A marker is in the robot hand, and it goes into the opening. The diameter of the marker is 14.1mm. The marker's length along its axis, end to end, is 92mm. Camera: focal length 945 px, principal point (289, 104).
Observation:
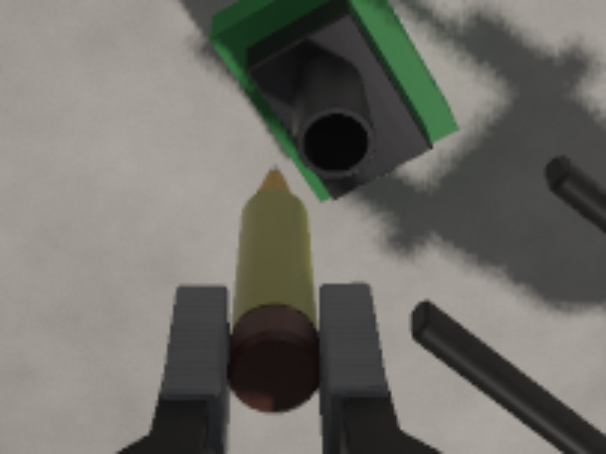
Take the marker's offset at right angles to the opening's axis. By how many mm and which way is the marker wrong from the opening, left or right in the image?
16.1 mm left
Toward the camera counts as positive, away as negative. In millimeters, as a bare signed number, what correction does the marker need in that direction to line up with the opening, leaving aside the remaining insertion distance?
-9.8
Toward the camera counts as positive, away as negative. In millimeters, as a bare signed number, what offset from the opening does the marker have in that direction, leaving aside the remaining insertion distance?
9.8
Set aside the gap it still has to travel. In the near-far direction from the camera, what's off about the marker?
It's too near the camera.
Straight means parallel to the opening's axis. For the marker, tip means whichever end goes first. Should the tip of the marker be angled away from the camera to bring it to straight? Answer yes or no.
no
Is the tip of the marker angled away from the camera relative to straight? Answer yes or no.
yes
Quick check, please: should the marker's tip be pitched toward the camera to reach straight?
Yes
